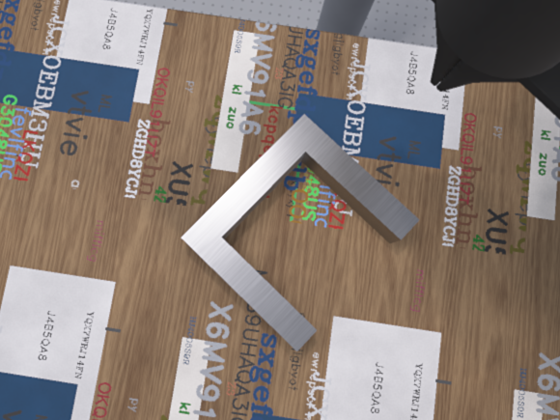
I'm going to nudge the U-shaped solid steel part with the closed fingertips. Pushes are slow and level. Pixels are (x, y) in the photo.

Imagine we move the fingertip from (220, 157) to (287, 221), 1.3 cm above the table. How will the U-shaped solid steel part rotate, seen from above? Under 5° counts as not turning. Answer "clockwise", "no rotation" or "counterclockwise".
no rotation
